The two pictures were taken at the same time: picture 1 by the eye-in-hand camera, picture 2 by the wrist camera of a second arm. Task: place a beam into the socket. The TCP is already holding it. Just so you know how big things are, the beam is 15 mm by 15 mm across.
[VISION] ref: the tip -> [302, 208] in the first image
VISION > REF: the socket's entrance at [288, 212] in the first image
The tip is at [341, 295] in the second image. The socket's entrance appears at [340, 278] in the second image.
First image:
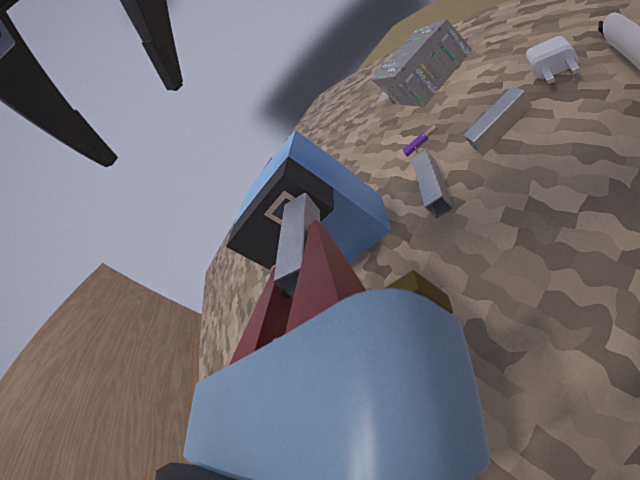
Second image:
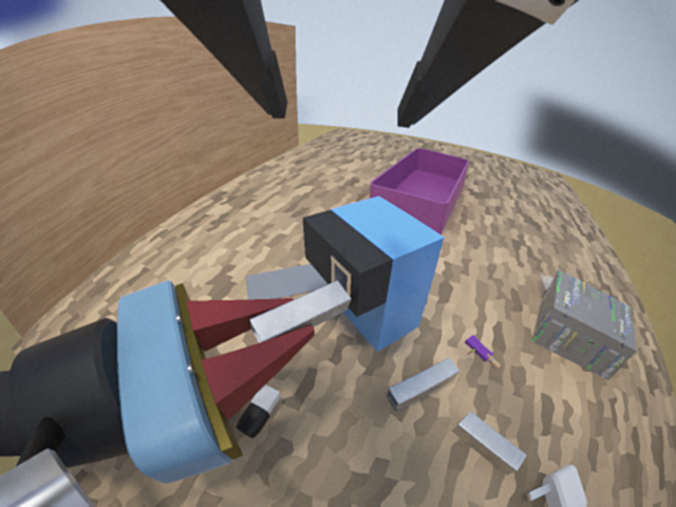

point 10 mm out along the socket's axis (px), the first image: [287, 223]
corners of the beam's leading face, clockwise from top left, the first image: [283, 205], [305, 192], [320, 211], [299, 222]
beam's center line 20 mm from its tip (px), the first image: [300, 230]
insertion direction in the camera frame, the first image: [0.02, -0.70, 0.72]
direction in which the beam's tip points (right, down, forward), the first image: [-0.02, -0.66, 0.75]
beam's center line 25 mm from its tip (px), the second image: [305, 313]
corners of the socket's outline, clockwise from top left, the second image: [334, 262], [347, 276], [346, 294], [334, 280]
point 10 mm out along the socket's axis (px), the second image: [326, 284]
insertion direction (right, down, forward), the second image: [0.85, -0.31, 0.43]
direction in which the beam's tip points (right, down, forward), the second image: [0.82, -0.34, 0.47]
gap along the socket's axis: 6.9 mm
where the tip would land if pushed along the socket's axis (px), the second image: [350, 291]
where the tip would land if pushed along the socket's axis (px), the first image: [303, 201]
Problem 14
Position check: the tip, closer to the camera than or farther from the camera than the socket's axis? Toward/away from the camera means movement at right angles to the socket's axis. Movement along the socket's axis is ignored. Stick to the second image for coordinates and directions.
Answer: closer
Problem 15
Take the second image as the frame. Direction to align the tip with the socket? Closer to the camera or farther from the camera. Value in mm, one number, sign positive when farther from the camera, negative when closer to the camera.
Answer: 7.0
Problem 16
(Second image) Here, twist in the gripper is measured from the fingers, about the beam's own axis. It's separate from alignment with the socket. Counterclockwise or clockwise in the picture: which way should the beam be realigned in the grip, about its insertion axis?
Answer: counterclockwise
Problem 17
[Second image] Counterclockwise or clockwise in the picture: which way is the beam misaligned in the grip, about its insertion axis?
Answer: clockwise
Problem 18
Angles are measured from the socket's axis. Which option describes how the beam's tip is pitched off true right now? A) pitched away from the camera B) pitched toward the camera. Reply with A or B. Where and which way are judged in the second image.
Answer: A
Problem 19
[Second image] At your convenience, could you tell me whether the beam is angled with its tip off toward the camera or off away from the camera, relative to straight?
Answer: Away
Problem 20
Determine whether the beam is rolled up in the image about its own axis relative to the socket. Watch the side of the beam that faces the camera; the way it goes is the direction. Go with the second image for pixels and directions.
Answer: no
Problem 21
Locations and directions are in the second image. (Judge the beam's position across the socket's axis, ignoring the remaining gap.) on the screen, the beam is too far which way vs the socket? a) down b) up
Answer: a
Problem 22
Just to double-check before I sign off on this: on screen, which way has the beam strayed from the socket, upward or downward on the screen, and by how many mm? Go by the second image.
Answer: Downward, 10.1 mm
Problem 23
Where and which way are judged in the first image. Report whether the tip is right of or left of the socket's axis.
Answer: right
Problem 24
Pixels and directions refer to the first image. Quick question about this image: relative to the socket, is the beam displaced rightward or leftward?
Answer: It's displaced rightward.
